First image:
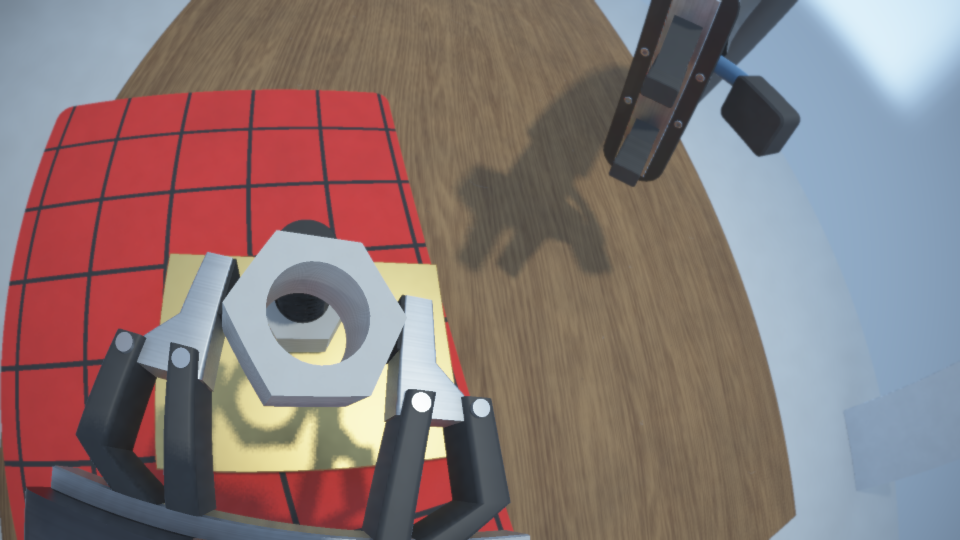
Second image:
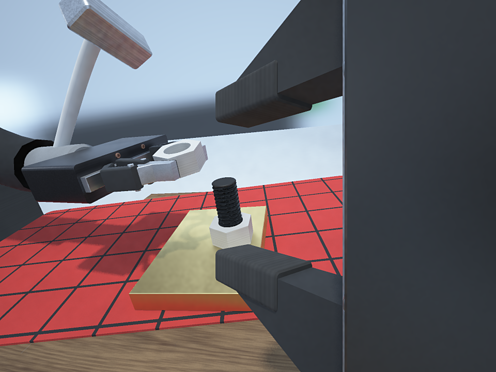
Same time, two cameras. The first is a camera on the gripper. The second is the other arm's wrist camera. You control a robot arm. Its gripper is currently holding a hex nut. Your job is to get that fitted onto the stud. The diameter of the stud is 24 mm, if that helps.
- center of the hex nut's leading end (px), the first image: [302, 335]
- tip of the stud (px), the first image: [307, 246]
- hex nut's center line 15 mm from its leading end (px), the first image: [314, 318]
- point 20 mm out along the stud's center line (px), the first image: [311, 213]
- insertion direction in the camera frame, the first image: [-0.41, 0.45, 0.79]
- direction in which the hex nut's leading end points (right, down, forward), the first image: [-0.56, 0.41, 0.72]
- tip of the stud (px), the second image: [223, 181]
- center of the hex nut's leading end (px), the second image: [183, 168]
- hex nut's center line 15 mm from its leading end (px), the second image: [179, 153]
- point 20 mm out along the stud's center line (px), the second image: [220, 160]
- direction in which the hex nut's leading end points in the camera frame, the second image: [0.17, 0.85, 0.50]
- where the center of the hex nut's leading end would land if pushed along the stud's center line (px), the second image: [187, 183]
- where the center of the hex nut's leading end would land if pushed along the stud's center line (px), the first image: [301, 351]
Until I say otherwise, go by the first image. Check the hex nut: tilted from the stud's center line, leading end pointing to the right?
no
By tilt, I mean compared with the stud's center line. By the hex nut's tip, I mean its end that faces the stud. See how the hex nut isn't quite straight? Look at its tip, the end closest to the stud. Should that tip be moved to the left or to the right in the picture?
Right
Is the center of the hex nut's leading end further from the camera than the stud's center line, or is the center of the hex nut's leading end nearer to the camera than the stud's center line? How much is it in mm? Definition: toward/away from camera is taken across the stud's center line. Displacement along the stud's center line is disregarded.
nearer, 36.5 mm
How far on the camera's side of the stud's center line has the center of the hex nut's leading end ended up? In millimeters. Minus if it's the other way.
+36.5
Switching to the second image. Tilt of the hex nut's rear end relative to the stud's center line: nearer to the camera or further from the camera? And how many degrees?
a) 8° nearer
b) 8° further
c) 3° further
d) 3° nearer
a
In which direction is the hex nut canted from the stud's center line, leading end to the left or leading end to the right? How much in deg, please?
right, 5°
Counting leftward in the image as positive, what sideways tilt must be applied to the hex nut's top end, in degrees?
-5°
